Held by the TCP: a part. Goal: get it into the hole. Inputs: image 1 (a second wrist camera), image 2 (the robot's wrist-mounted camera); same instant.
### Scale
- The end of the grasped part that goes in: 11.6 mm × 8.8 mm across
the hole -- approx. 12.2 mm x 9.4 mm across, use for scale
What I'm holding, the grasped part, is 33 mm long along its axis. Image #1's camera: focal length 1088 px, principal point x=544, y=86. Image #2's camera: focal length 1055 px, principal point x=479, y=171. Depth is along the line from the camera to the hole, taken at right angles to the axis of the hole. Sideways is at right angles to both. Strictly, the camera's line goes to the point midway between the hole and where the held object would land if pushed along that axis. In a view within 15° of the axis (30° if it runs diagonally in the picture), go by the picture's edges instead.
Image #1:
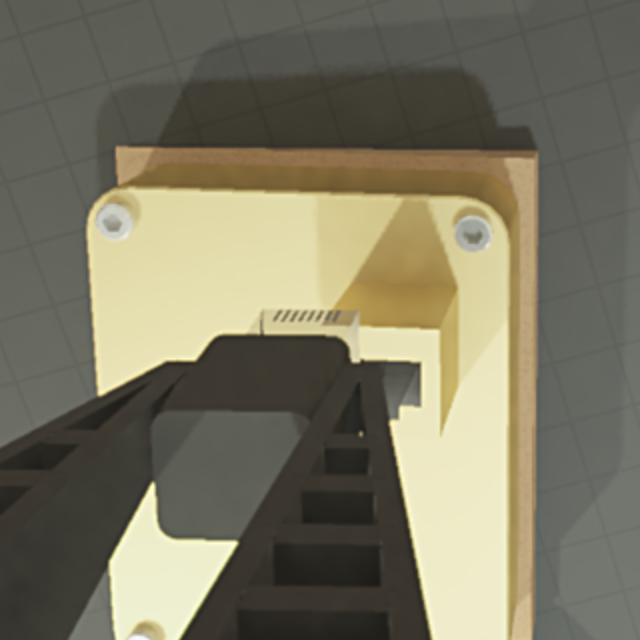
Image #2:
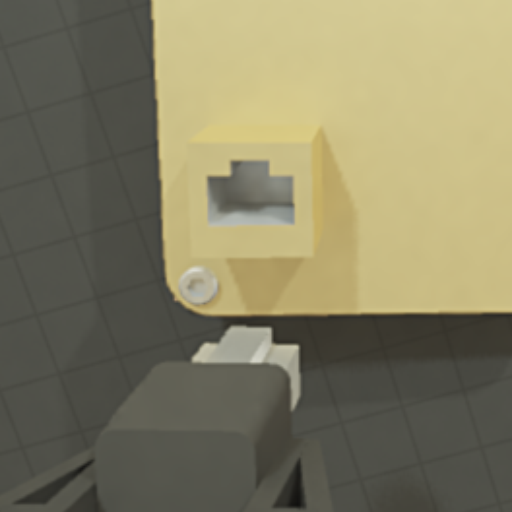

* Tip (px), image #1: x=311, y=334
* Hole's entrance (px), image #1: x=380, y=382
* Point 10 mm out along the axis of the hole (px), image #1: x=363, y=415
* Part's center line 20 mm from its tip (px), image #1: x=269, y=412
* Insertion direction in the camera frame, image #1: [0.08, -0.17, 0.98]
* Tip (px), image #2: x=252, y=369
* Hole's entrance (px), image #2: x=250, y=200
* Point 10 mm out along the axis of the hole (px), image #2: x=239, y=216
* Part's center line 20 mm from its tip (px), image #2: x=211, y=438
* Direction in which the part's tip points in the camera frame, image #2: [0.01, -0.18, 0.98]
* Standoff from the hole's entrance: 22.2 mm
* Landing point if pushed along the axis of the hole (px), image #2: x=275, y=312
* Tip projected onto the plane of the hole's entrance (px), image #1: x=357, y=271
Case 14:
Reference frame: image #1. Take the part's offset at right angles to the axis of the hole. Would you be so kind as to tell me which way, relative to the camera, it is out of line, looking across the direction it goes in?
Toward the camera
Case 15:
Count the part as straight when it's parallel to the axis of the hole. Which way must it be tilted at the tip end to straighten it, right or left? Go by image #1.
right
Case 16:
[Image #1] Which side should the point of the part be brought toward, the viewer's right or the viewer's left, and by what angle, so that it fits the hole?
The viewer's right, 3.7°
